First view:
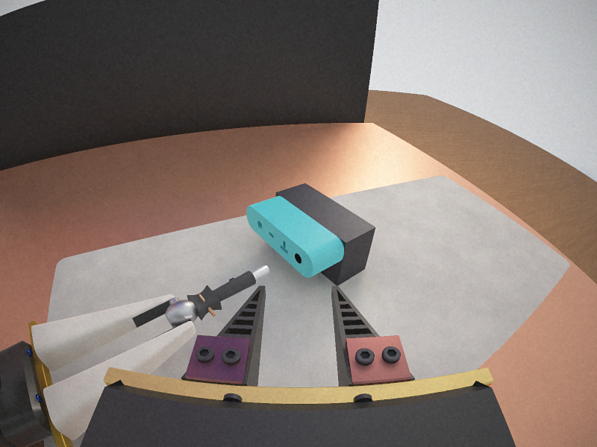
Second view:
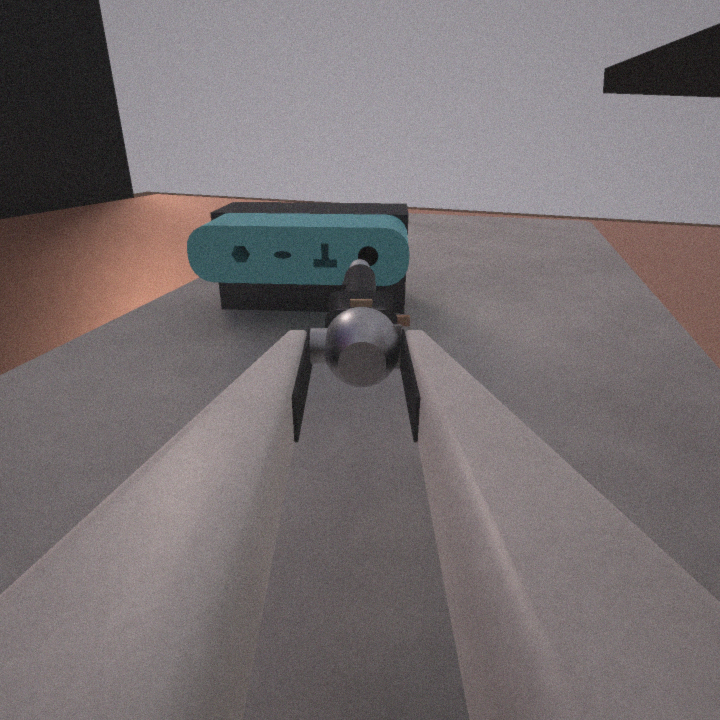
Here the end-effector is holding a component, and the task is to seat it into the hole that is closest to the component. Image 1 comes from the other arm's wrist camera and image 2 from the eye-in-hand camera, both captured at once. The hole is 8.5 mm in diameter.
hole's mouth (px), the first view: (298, 258)
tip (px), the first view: (267, 269)
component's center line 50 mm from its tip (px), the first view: (207, 301)
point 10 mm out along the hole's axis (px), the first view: (287, 263)
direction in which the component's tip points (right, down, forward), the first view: [0.73, -0.35, 0.59]
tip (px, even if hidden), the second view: (359, 268)
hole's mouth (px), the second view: (368, 256)
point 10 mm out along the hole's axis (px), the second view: (366, 262)
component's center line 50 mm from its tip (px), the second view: (360, 317)
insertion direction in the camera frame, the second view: [0.07, -0.41, 0.91]
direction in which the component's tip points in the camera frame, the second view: [0.00, -0.41, 0.91]
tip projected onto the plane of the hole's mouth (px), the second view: (363, 251)
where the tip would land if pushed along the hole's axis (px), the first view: (296, 255)
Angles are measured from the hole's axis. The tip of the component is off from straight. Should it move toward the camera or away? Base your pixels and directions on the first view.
toward
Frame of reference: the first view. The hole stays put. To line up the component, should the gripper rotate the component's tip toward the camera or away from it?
Rotate the tip 3° toward the camera.
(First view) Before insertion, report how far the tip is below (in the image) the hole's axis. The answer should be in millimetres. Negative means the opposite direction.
-2.6
